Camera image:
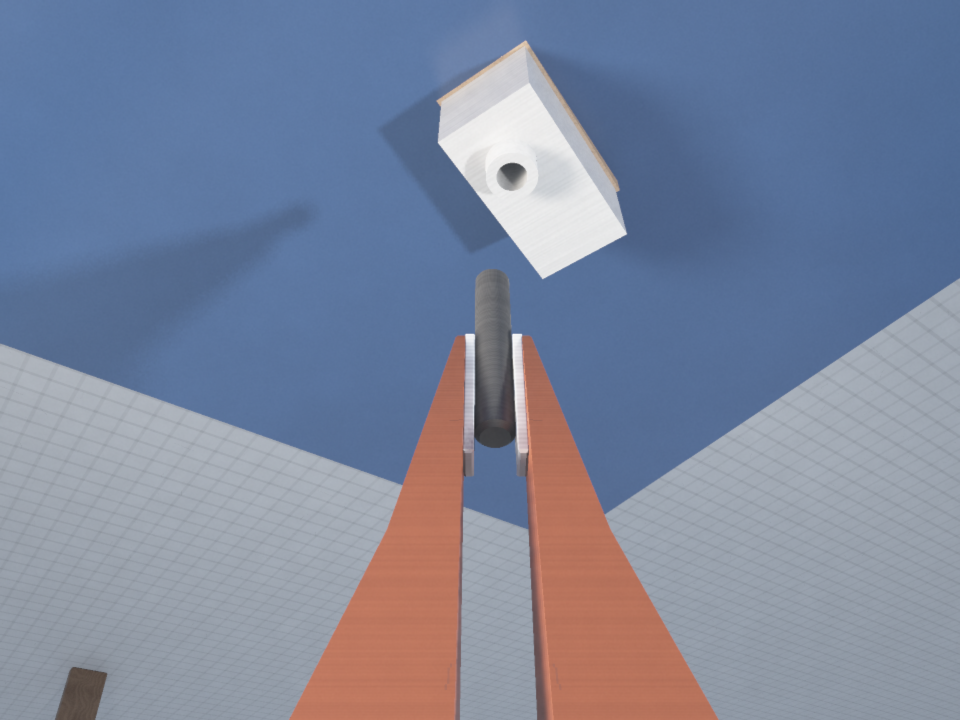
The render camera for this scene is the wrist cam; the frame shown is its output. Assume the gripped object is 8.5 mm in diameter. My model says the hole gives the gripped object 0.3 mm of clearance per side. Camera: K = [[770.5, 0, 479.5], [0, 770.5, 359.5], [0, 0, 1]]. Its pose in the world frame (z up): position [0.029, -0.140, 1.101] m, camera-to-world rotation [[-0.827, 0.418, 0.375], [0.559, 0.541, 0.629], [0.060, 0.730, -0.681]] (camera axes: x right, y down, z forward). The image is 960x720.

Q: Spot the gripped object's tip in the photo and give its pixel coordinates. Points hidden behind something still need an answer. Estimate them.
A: (492, 280)
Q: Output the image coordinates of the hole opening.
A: (512, 176)
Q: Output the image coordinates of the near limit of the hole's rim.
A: (511, 162)
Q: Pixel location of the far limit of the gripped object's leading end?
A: (492, 290)
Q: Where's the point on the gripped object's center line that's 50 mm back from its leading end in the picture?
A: (495, 425)
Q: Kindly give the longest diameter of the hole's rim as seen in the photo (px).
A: 32 px
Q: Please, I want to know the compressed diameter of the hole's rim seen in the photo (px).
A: 28 px
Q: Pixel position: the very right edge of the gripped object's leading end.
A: (504, 279)
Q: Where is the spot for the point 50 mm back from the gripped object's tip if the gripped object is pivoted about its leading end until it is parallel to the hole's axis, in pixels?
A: (495, 425)
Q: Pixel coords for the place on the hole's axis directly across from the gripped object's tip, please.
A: (517, 265)
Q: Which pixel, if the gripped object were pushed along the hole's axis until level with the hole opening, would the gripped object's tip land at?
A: (490, 190)
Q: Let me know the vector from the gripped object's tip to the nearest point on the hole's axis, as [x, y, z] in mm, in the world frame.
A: [-7.7, -0.2, 0.0]
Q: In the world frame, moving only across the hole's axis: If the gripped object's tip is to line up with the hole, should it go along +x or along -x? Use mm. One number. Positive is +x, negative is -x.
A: -7.7
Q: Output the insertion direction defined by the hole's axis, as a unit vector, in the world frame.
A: [0.00, 0.11, -0.99]
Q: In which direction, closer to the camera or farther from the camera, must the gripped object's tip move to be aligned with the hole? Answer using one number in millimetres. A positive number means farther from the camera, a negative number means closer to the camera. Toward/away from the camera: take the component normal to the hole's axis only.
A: -4.2
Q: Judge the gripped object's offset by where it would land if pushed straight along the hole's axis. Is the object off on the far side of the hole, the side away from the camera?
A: Yes
